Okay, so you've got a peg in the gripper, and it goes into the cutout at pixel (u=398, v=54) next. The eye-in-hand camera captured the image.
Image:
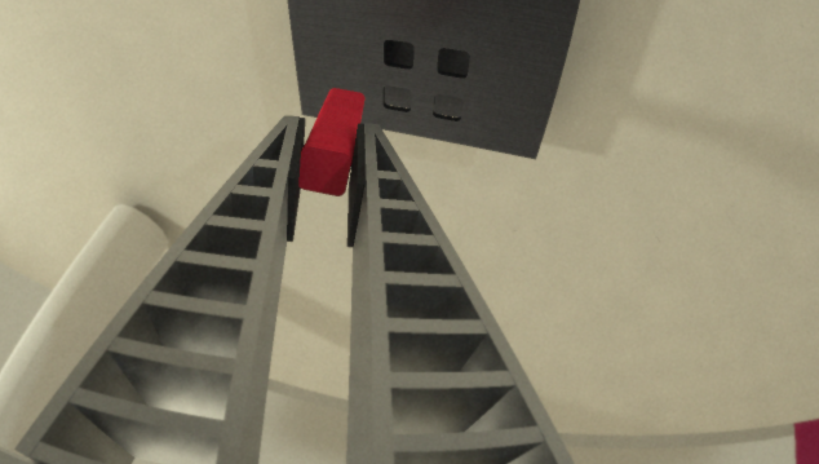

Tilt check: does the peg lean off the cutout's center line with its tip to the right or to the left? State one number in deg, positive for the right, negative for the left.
-5

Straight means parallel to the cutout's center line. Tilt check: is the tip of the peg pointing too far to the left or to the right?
left

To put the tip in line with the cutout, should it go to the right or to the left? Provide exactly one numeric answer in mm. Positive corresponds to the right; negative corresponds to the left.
6.8

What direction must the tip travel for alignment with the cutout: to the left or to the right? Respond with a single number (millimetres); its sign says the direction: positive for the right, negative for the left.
6.8
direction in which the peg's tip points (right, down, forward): [0.13, -0.44, 0.89]
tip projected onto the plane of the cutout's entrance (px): (378, 47)
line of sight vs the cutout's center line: 33 degrees

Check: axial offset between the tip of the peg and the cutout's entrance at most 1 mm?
no

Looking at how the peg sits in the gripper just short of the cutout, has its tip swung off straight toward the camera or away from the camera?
Its tip has swung 21° away from the camera.
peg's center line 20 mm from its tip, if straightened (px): (317, 158)

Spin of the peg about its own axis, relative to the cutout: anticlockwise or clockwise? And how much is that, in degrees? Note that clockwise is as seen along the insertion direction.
8 degrees clockwise

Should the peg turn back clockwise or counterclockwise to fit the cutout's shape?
counterclockwise
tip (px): (345, 107)
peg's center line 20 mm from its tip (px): (334, 138)
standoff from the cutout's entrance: 32.8 mm
